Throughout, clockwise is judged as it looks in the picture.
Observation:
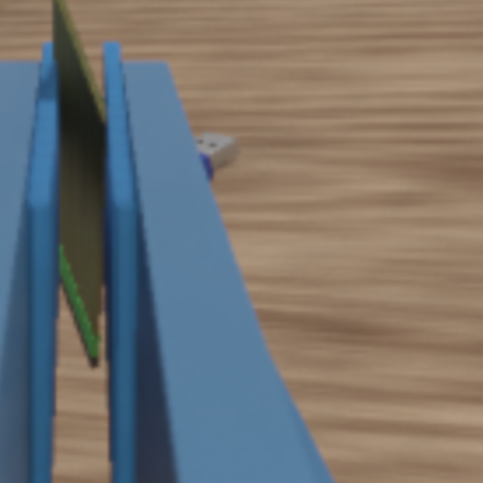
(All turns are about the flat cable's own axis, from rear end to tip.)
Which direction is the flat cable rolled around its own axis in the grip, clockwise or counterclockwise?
Counterclockwise
